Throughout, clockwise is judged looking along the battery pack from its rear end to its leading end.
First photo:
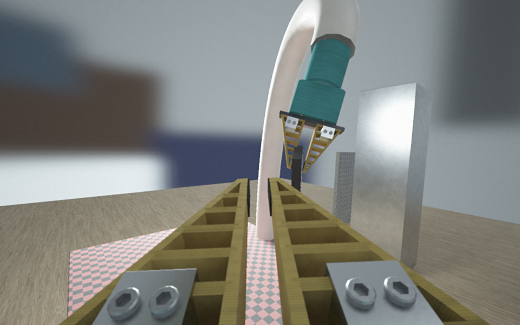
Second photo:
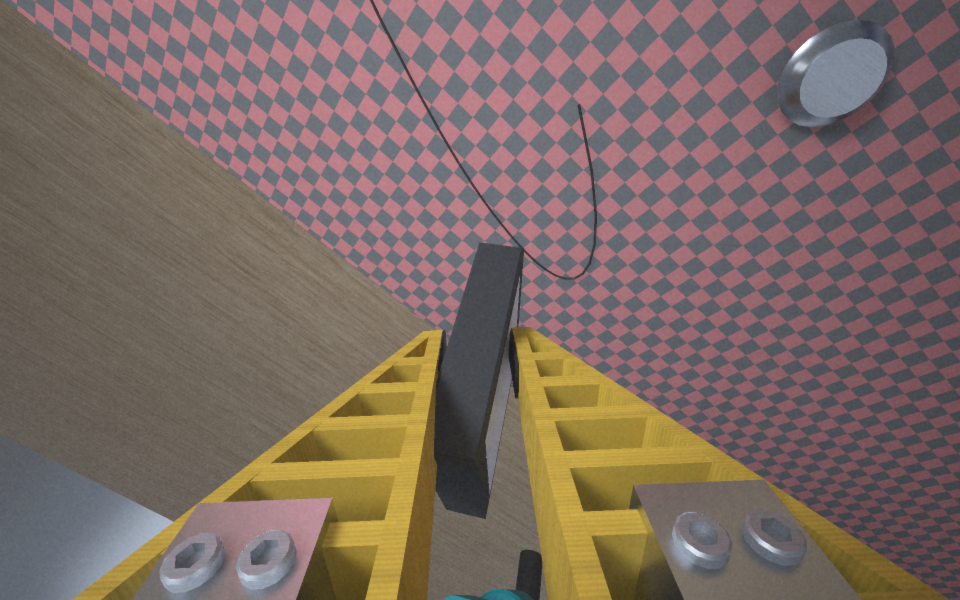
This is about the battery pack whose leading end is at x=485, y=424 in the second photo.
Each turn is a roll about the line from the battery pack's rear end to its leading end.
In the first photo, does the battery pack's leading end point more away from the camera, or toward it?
toward
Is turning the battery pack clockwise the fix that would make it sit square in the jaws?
no
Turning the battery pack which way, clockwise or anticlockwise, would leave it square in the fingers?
anticlockwise
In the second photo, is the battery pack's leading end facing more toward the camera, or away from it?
away
